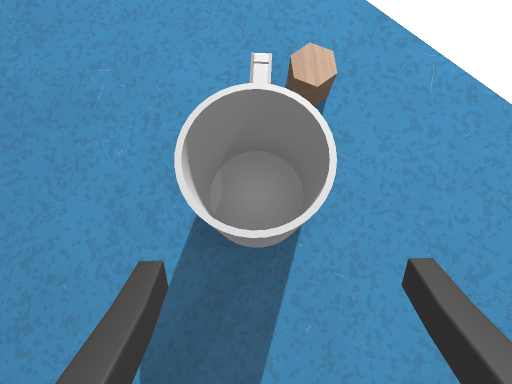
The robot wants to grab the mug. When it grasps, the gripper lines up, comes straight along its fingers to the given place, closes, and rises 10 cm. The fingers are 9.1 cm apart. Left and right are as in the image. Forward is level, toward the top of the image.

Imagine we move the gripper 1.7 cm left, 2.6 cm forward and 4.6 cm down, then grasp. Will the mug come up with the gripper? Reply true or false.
false
